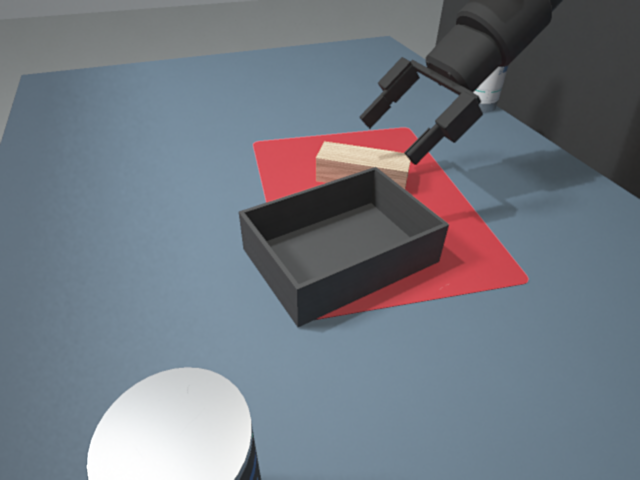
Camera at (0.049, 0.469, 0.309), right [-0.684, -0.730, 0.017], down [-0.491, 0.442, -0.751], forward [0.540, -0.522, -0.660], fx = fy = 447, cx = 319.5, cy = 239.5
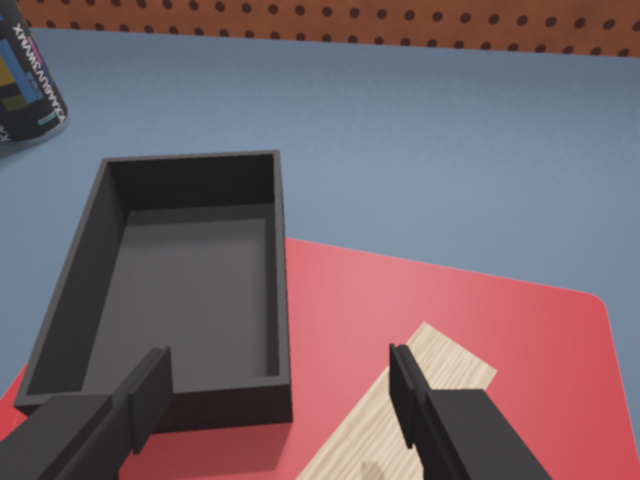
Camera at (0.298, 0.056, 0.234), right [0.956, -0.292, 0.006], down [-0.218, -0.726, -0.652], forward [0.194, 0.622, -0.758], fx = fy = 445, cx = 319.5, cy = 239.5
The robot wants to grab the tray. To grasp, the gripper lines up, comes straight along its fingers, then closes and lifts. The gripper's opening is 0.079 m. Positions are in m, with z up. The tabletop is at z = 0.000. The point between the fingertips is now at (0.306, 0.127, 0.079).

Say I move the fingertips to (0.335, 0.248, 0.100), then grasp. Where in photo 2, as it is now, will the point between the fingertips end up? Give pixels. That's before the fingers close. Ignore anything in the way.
(277, 122)

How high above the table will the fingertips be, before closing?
0.100 m

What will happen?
The fingers miss it, and close on air.
